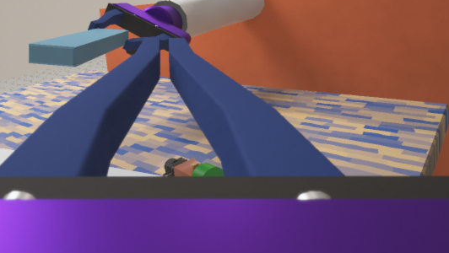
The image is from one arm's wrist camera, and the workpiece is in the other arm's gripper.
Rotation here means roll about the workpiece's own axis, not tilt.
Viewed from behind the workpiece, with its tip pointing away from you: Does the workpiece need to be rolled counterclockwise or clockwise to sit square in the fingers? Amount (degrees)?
22° counterclockwise

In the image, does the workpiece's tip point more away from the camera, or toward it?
Toward

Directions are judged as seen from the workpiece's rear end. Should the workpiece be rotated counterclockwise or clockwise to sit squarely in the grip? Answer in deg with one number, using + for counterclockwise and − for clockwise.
22
